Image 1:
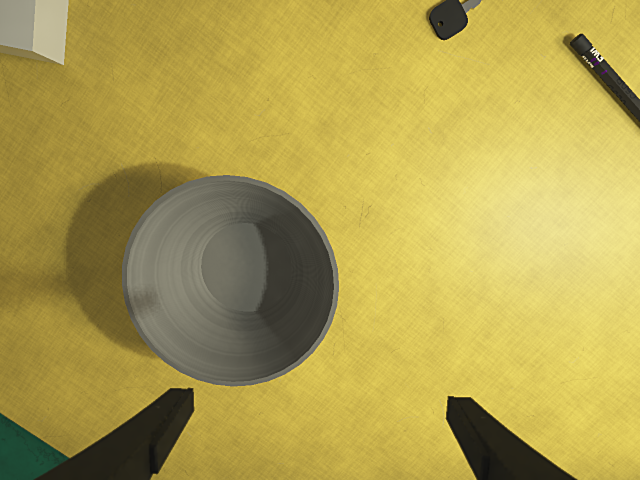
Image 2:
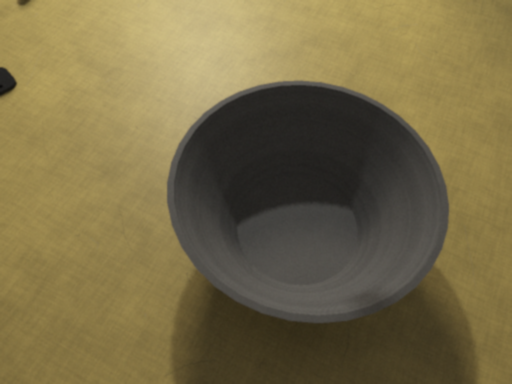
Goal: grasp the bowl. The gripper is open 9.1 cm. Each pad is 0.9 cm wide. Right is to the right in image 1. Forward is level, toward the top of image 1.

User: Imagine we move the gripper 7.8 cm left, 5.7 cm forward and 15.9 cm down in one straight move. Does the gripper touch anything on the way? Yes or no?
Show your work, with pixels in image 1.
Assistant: Path of the gripper's tip: (319, 402) to (222, 211)
Height above the table: 16.8 cm to 0.9 cm
After 13.9 cm, a finger hits the bowl at (315, 233).
Answer: Yes

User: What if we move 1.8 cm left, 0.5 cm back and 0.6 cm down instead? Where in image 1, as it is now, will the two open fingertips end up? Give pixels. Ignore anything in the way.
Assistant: (153, 399) and (391, 407)

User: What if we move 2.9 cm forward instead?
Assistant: (189, 322) and (450, 329)
